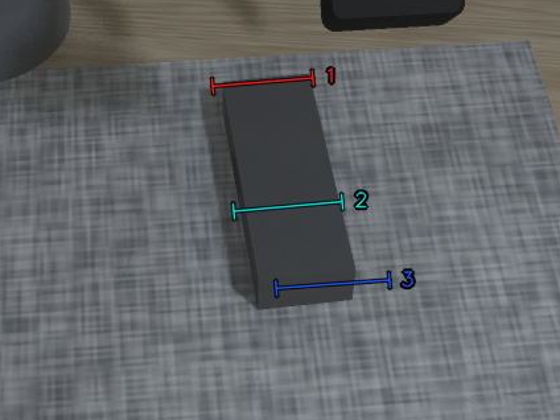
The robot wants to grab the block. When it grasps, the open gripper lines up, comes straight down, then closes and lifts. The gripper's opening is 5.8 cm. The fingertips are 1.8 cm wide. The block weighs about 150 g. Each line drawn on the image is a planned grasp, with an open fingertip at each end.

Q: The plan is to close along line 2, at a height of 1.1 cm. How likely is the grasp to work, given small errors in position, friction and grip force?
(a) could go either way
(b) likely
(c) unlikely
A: b
